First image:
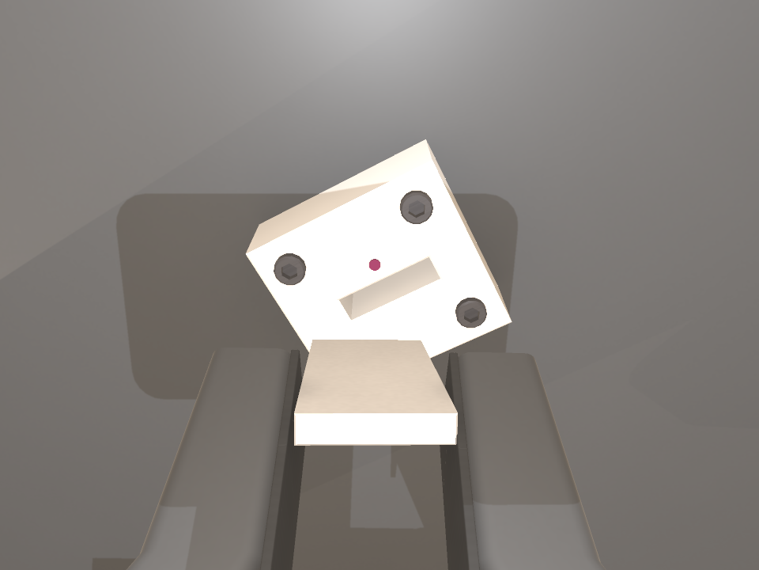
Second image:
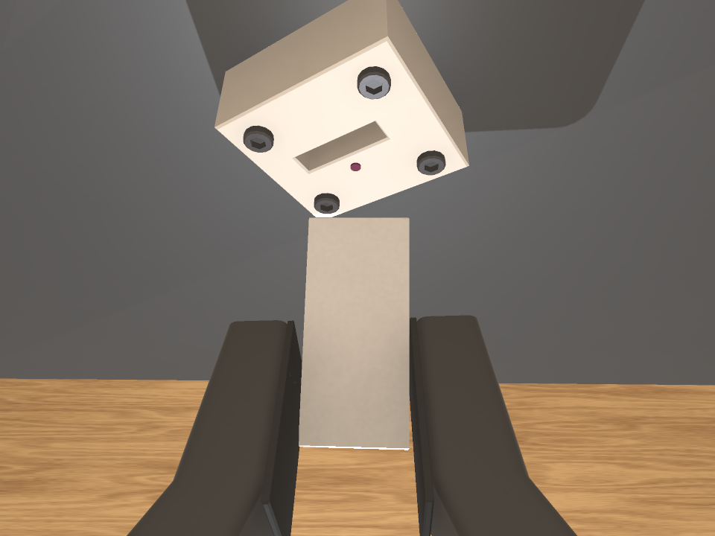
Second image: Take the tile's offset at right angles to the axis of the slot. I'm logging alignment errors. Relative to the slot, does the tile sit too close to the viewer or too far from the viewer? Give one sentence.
It sits too close to the viewer.
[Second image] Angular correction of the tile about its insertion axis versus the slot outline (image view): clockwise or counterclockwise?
counterclockwise
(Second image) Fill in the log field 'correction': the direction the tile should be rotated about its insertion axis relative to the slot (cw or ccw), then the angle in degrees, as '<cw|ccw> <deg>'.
ccw 28
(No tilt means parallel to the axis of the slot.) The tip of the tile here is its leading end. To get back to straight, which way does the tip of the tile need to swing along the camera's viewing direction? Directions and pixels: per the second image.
Away from the camera
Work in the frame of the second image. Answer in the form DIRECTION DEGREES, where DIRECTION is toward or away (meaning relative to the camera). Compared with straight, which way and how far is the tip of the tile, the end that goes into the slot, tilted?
toward 17
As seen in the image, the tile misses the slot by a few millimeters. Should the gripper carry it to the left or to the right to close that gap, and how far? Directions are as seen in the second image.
To the left, 3 mm
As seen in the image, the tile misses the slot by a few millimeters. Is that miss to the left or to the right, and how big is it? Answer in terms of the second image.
To the right, 3 mm
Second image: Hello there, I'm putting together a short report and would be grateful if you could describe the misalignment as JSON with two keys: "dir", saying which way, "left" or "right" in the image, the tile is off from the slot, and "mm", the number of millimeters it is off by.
{"dir": "right", "mm": 3}
